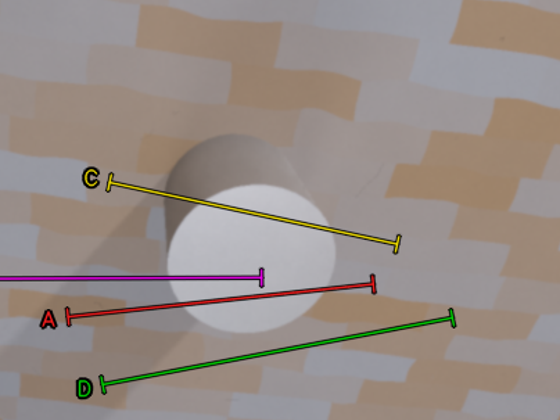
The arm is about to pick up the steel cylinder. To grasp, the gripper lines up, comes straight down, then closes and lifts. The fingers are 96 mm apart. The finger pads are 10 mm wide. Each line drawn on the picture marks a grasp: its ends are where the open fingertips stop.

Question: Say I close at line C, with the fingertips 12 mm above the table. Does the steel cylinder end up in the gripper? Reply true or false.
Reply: true
